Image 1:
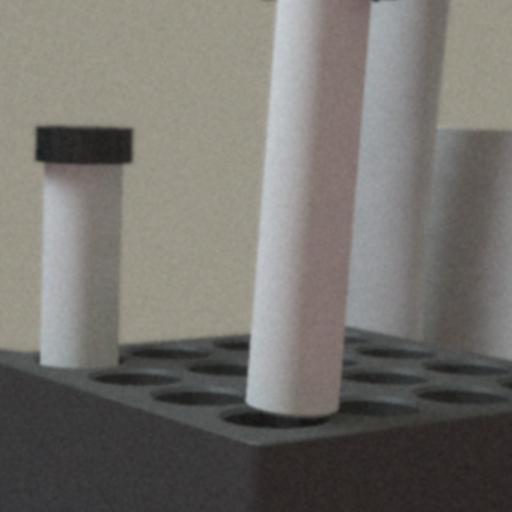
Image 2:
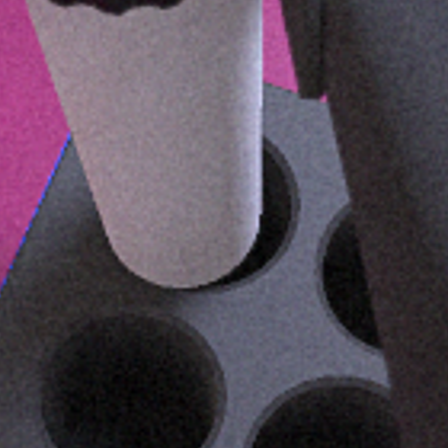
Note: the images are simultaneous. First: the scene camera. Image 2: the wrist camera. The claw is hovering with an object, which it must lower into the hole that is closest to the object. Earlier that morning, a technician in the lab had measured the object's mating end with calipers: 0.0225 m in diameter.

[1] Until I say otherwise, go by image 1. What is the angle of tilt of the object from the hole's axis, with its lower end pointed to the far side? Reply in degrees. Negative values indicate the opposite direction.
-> 1
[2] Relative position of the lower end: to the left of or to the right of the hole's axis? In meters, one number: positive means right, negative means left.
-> 0.0044
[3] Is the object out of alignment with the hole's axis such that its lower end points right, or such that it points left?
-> left
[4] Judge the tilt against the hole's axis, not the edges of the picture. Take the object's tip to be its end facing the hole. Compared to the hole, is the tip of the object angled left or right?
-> Left.
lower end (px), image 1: (291, 408)
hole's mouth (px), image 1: (273, 417)
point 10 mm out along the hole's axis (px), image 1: (274, 376)
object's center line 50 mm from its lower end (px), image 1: (308, 205)
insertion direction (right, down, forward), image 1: [-0.03, 1.00, 0.04]
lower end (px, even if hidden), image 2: (182, 215)
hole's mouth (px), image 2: (206, 204)
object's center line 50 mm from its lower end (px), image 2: (164, 105)
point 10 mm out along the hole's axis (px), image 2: (209, 185)
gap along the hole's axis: 0.0023 m
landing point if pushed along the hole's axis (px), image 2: (182, 219)
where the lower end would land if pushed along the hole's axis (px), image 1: (291, 417)
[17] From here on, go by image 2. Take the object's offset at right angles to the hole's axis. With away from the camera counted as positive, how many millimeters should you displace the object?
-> 2.7 mm
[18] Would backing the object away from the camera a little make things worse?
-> No
